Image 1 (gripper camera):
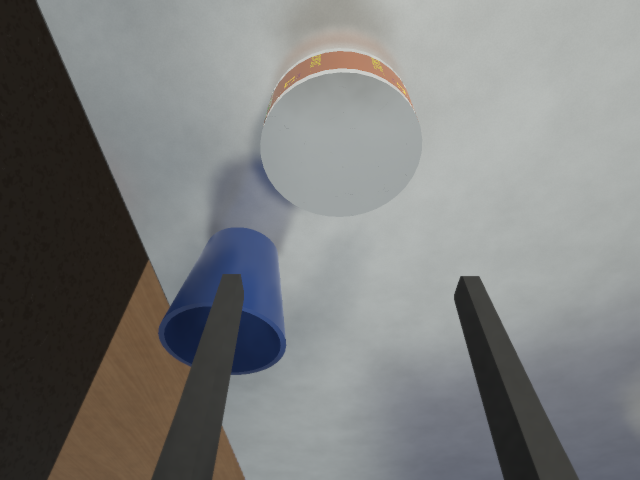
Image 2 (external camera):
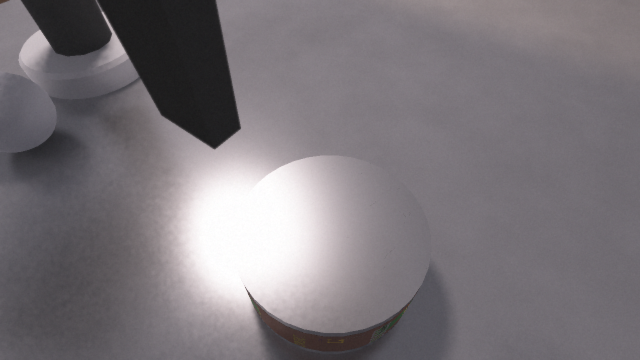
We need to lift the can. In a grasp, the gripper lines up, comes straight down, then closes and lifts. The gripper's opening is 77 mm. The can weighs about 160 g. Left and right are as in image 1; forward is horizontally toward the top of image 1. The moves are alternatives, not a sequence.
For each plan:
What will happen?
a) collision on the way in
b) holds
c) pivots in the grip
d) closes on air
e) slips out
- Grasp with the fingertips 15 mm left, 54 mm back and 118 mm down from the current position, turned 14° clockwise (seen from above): d
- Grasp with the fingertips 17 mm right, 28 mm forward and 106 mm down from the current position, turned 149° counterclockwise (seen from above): e
